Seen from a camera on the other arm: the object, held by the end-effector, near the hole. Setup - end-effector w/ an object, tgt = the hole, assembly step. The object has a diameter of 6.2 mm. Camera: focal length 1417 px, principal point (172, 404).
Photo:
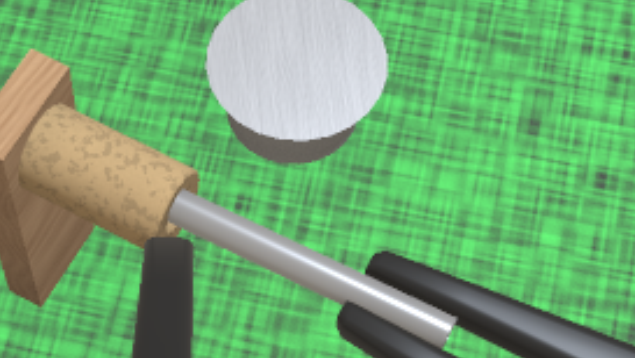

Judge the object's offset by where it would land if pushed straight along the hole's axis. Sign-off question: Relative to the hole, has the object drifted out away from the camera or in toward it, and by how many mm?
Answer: In toward the camera, 4 mm

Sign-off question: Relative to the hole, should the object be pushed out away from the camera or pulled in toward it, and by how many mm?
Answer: Out away from the camera, 4 mm

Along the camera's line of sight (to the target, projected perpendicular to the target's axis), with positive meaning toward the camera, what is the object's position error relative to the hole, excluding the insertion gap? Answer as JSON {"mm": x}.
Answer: {"mm": 4}

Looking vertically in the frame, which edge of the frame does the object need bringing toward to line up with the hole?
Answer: The bottom edge
